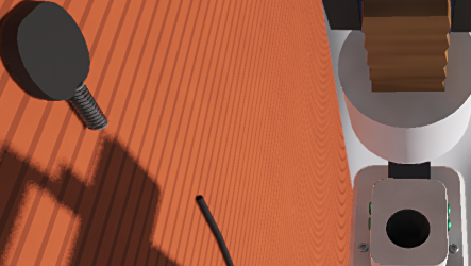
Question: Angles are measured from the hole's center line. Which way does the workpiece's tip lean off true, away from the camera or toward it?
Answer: Away
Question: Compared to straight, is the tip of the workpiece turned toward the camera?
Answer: No
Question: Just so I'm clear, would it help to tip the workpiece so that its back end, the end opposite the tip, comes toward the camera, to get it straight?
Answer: No
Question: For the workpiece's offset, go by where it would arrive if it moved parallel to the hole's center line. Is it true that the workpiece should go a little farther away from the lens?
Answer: No
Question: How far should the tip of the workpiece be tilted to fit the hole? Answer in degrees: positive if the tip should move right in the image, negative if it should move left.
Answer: -2°
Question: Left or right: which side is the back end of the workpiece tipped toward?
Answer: Left
